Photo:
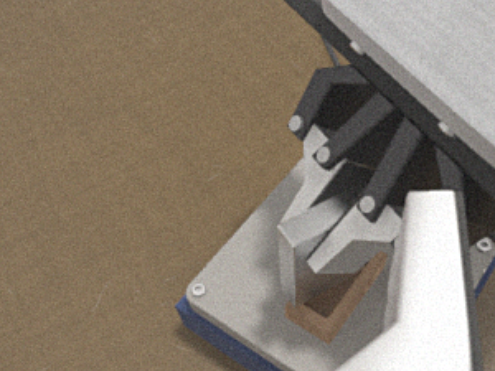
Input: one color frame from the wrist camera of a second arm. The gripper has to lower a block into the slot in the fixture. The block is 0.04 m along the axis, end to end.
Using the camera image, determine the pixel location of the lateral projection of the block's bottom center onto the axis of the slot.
(337, 276)

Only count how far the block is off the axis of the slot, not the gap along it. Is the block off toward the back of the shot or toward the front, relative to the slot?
Toward the front

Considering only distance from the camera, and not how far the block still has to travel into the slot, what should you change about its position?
Move it farther from the camera

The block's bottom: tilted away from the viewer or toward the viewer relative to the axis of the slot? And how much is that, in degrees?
0°

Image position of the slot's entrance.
(337, 279)

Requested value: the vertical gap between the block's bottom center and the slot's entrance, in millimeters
2.5

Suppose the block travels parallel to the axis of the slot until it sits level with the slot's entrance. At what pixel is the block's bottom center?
(322, 282)

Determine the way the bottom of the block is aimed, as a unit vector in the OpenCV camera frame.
[0.04, 0.48, 0.87]

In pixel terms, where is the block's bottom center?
(322, 279)

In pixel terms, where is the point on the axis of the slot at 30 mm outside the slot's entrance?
(344, 233)

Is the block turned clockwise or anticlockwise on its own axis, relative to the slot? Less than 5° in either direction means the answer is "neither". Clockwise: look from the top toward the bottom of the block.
Clockwise

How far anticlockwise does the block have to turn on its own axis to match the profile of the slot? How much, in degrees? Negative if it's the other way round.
23

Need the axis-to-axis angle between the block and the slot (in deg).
0
